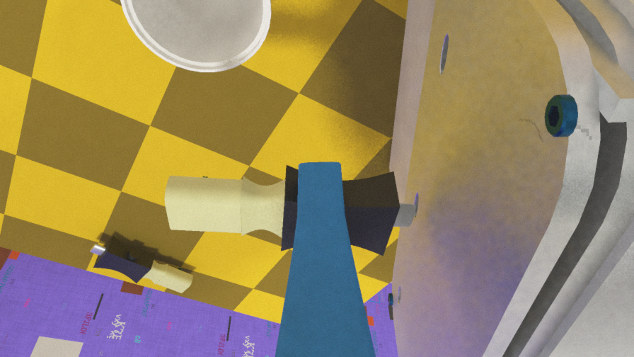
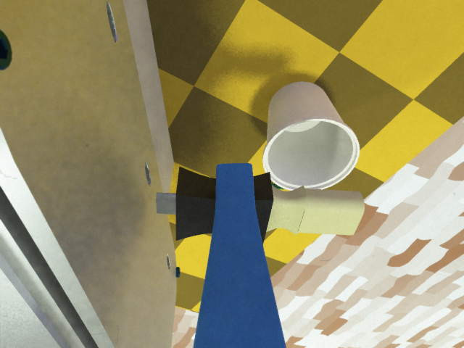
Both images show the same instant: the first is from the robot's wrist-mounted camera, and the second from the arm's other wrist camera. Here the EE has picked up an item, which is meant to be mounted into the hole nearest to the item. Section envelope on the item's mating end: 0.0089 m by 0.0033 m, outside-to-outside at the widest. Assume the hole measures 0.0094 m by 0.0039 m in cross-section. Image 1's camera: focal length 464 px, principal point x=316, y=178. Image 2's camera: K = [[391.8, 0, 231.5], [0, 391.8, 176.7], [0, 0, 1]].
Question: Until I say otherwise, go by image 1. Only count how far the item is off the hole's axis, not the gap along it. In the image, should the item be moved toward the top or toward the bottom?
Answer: Top
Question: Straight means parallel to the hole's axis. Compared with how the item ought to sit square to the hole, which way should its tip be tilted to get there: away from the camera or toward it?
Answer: Toward it
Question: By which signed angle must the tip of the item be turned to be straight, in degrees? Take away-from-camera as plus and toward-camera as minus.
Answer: -5°
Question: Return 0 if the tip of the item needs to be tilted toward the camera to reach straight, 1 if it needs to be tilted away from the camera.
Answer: 0
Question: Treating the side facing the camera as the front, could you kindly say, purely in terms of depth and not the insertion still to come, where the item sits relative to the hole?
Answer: In front of it
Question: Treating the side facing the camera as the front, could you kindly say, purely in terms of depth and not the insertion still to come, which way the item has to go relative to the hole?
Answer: Toward the back
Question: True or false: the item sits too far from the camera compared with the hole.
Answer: False
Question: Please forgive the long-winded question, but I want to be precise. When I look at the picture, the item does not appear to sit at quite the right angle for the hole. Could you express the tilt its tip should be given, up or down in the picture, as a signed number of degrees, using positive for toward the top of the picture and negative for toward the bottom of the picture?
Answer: +5°
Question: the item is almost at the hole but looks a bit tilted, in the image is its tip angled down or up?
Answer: its tip is angled down.
